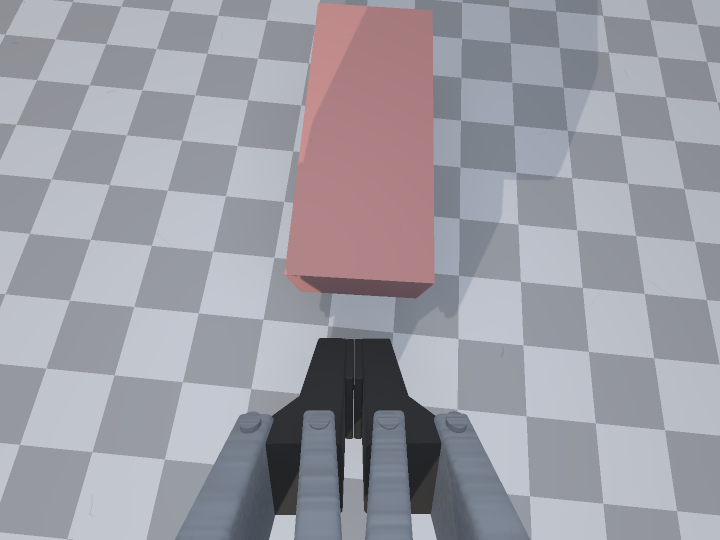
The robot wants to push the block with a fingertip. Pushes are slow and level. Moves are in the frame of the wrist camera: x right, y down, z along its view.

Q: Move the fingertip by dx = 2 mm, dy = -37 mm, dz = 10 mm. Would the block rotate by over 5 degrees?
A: No.
